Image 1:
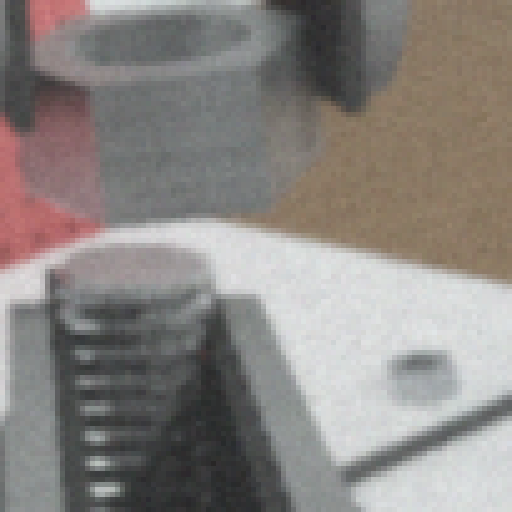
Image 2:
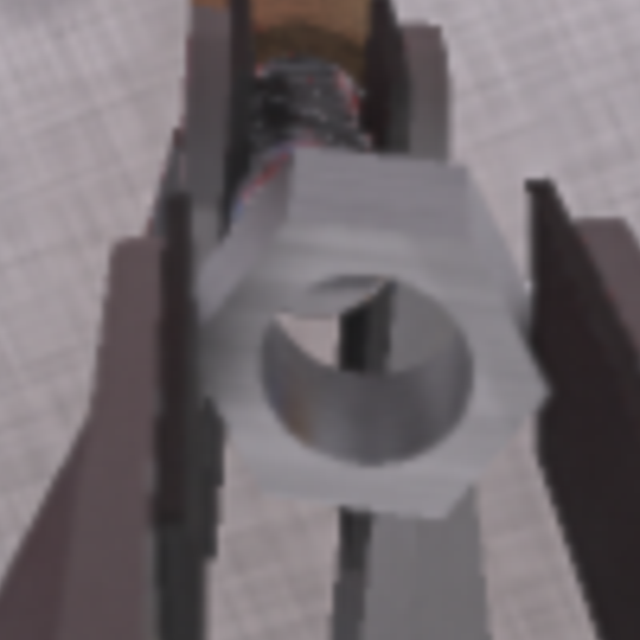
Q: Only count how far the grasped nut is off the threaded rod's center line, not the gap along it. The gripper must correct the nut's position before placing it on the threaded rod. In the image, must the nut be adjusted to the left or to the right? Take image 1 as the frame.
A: To the left
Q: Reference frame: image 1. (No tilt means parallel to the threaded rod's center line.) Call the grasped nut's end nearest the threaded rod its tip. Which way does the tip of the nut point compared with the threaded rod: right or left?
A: Right
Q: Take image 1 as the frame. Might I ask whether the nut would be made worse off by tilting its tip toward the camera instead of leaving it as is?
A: No
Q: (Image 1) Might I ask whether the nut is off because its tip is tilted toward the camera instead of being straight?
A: No
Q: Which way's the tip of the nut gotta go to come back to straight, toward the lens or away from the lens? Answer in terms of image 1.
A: Toward
